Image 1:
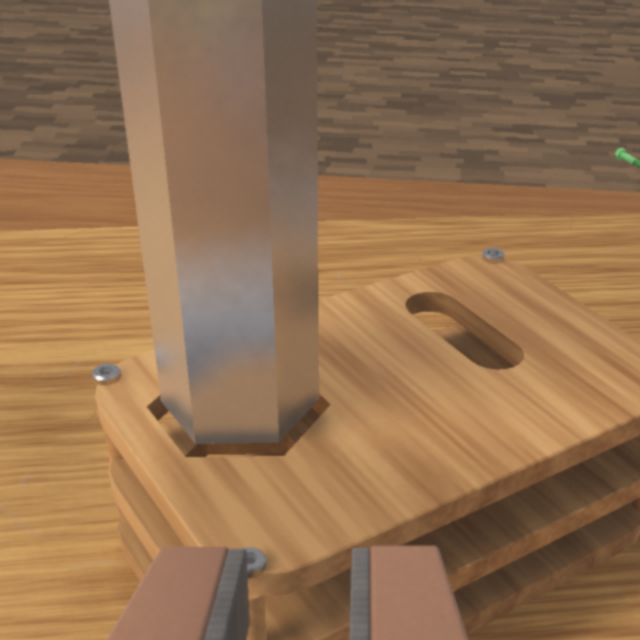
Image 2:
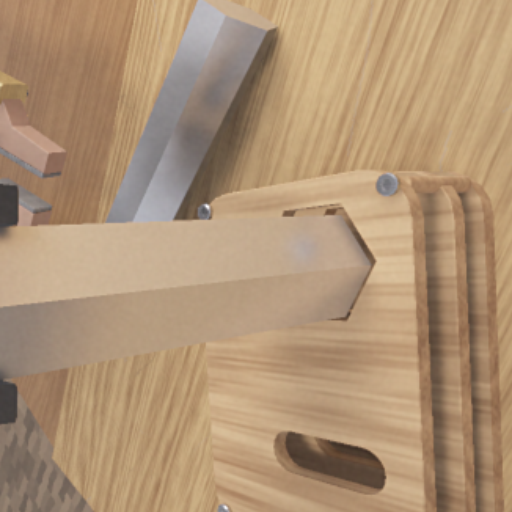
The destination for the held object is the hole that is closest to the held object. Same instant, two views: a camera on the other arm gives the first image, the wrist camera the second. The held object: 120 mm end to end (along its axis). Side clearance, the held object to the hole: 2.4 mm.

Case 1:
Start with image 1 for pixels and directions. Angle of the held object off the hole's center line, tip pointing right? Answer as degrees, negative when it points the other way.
0
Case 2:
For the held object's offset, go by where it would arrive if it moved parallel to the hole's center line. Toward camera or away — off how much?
1.7 mm away from the camera.
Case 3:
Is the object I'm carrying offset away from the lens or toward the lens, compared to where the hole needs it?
It's offset away from the lens.
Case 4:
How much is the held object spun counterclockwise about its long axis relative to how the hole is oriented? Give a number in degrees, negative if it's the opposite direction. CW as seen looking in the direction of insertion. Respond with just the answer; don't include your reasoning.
0
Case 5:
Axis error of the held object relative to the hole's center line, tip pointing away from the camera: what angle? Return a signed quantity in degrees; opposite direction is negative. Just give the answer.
0
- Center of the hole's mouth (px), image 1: [239, 405]
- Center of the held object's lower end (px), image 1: [240, 400]
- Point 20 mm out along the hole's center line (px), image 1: [234, 329]
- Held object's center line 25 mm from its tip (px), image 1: [234, 303]
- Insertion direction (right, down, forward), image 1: [-0.04, 0.80, 0.60]
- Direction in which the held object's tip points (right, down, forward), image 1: [-0.04, 0.79, 0.61]
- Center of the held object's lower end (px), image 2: [317, 267]
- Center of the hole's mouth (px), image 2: [314, 263]
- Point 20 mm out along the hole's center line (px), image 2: [271, 268]
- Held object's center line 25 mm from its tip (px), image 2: [263, 272]
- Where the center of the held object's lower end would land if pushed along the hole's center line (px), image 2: [318, 267]
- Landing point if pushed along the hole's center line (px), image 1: [240, 401]
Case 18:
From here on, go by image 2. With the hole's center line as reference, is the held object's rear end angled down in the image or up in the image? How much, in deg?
0°
